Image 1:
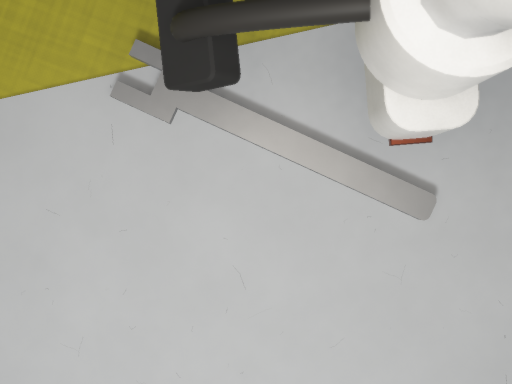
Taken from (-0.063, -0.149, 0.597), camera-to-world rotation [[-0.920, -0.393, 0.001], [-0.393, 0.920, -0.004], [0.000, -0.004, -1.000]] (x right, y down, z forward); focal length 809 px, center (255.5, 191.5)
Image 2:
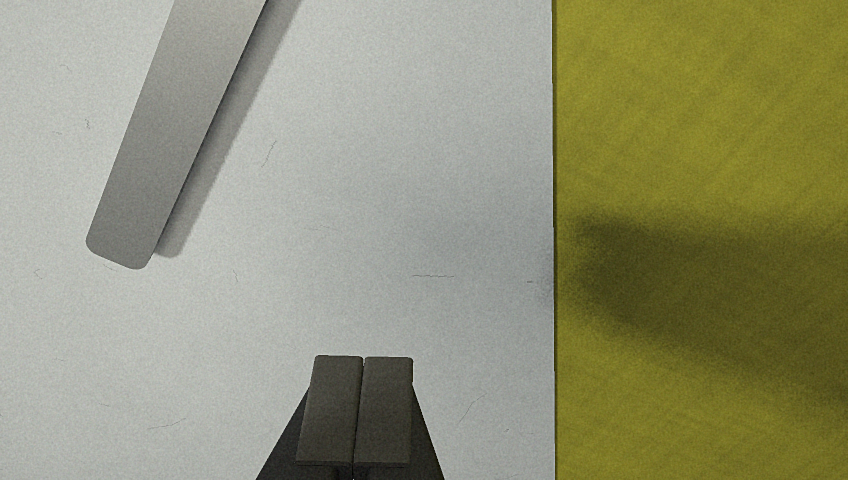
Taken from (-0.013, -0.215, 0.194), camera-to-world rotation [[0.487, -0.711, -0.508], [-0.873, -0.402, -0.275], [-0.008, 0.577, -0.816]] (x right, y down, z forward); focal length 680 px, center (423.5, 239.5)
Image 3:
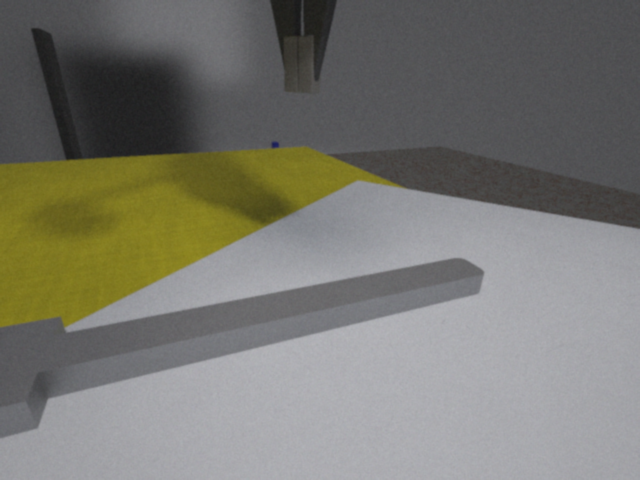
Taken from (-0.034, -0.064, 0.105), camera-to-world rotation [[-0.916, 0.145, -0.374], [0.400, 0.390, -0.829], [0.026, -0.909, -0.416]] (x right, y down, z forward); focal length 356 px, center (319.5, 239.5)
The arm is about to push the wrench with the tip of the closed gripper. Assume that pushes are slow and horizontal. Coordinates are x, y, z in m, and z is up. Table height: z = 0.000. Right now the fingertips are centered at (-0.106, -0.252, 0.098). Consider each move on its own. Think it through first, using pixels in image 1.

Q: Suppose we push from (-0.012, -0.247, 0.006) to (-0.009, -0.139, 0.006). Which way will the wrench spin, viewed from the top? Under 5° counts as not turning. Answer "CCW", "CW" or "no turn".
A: Center of mass: (263, 132)
Path: (244, 43) to (182, 177)
Looking along the push, its line passes 0.040 m right of the center of mass.
Pushing on the right turns it counterclockwise.
Answer: CCW

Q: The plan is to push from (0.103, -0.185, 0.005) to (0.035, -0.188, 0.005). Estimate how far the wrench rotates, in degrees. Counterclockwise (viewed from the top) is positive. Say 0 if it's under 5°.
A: Center of mass: (263, 132)
Path: (66, 60) to (154, 92)
The line of the push goes through the center of mass.
That leaves almost no lever to turn it.
Answer: 0

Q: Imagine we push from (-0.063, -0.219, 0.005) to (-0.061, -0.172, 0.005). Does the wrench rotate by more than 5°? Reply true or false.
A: Center of mass: (263, 132)
Path: (292, 105) to (265, 165)
Looking along the push, its line passes 0.011 m left of the center of mass.
Pushing on the left turns it clockwise.
Answer: true

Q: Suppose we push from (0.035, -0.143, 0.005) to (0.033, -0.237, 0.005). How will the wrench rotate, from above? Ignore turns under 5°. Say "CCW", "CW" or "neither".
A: Center of mass: (263, 132)
Path: (128, 149) to (182, 32)
Looking along the push, its line passes 0.085 m left of the center of mass.
Pushing on the left turns it clockwise.
Answer: CW

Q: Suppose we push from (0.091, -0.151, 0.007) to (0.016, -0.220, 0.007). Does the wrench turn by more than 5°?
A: Center of mass: (263, 132)
Path: (63, 109) to (194, 62)
Looking along the push, its line passes 0.065 m left of the center of mass.
Pushing on the left turns it clockwise.
Answer: Yes

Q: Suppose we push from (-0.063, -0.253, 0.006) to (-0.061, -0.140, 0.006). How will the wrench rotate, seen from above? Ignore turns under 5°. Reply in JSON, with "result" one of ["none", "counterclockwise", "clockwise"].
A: Center of mass: (263, 132)
Path: (312, 64) to (247, 204)
Looking along the push, its line passes 0.011 m left of the center of mass.
Pushing on the left turns it clockwise.
Answer: {"result": "clockwise"}

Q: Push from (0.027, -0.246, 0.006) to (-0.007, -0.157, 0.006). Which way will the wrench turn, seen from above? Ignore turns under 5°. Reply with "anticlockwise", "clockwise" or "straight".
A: Center of mass: (263, 132)
Path: (193, 24) to (188, 154)
Looking along the push, its line passes 0.054 m right of the center of mass.
Pushing on the right turns it counterclockwise.
Answer: anticlockwise
